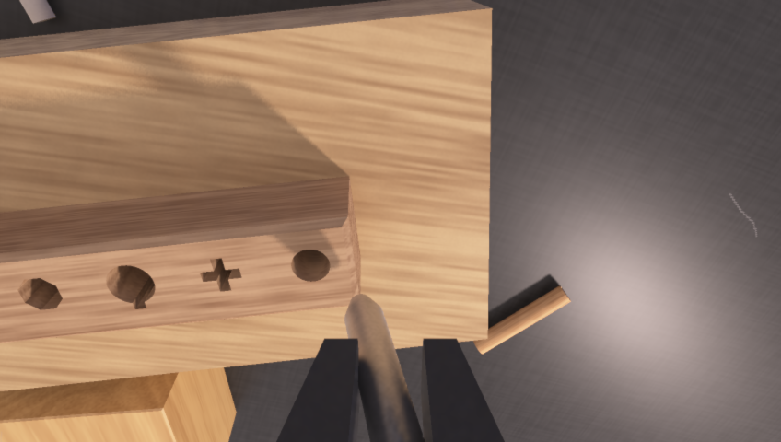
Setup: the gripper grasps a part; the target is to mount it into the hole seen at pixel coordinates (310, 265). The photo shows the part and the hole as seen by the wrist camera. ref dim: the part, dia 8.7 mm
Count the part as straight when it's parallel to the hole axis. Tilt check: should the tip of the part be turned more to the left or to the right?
right
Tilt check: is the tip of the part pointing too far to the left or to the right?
left
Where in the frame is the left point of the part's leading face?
[349, 302]
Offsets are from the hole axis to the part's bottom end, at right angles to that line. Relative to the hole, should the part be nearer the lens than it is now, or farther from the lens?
Nearer
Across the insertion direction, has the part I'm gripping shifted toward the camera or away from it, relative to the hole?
It has shifted away from the camera.
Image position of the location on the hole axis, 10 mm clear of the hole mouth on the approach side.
[306, 291]
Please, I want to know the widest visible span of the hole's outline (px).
39
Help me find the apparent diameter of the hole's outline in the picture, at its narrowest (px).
32
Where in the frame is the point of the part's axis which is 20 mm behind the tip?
[377, 365]
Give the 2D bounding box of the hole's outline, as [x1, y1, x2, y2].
[291, 249, 330, 281]
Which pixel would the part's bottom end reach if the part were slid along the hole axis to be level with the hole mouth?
[360, 285]
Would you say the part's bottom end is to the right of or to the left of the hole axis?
Right
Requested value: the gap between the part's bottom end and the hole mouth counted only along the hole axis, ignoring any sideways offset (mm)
7
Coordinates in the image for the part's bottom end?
[360, 302]
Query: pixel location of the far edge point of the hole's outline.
[310, 281]
